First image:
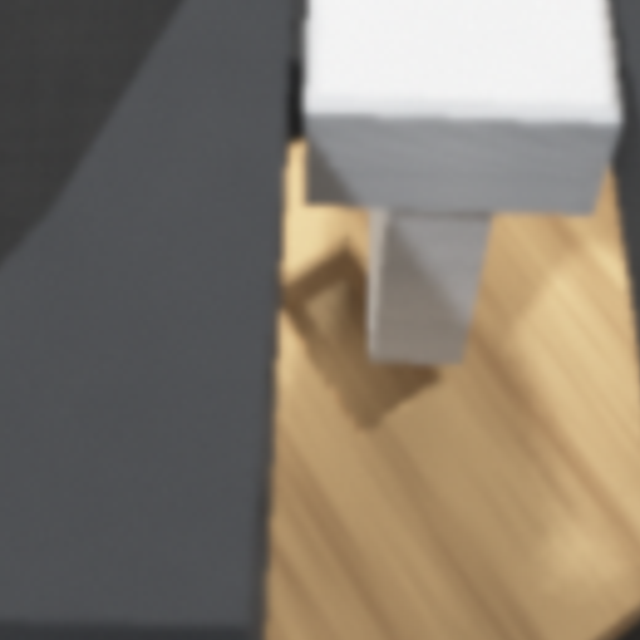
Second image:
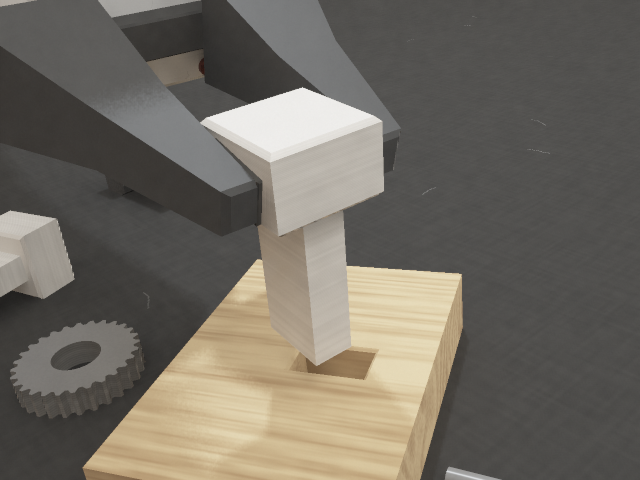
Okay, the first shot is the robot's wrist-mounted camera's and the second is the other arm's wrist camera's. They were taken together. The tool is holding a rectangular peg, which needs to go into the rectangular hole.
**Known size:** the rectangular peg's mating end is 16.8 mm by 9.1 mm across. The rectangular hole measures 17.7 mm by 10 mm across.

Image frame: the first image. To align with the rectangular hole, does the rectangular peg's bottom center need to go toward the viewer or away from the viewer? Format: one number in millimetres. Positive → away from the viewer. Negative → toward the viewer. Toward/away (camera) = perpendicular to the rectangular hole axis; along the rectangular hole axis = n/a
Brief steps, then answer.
The first image: bottom at x=414, y=284, rectangular hole at x=355, y=332
The second image: bottom at x=310, y=336, rectangular hole at x=332, y=359
Let g be the gap along the axis, d the offset away from the first image's camera, and s the offset to the right in the first image
s ≈ 5.6 mm
In the first image it looks 5.0 mm out along the axis: 0.35 g + 0.94 d - 0.04 s = 5.0
In the second image it looks 5.3 mm out along the axis: 0.81 g - 0.52 d - 0.27 s = 5.3
Solving: g = 9.7 mm, d = 2.0 mm
Answer: -2.0
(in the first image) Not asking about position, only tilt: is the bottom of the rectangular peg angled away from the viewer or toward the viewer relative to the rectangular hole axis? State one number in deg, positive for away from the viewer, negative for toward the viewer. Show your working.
Bottom at x=414, y=284
30 mm back along its center line: x=438, y=123
If it were straight, that would be at x=431, y=151
The difference has a component of 28.8 px away from the viewer
At about 10.29 px/mm, that's 28.8 / 10.29 = 2.8 mm
Its top leans asin(2.8 / 30) = 5° that way, so its bottom points toward the viewer
Answer: -5
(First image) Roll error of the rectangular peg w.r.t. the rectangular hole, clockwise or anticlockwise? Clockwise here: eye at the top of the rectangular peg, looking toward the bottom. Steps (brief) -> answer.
Across its bottom, its midline runs from x=369, y=283 to x=458, y=286
Matched to the rectangular hole, that would run from x=377, y=307 to x=450, y=262
So it's rolled about 35° clockwise
Answer: Clockwise
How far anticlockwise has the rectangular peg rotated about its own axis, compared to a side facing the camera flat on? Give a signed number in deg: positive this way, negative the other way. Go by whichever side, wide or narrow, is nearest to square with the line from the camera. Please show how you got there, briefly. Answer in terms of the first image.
Across its bottom, its midline runs from x=369, y=283 to x=458, y=286
Square to the camera, that would run from x=370, y=277 to x=458, y=292
So it's rolled about 9° anticlockwise
Answer: 9
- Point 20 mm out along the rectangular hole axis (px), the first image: x=359, y=257
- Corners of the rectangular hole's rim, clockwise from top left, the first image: x=271, y=290, x=348, y=242, x=441, y=375, x=362, y=429
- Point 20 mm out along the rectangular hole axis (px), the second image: x=322, y=283
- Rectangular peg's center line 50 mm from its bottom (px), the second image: x=288, y=117
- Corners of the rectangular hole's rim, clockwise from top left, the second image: x=303, y=342, x=375, y=350, x=363, y=377, x=288, y=368
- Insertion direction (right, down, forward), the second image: [0.11, 0.89, 0.44]
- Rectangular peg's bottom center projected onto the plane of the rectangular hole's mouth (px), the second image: x=315, y=373
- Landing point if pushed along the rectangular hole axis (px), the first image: x=409, y=319
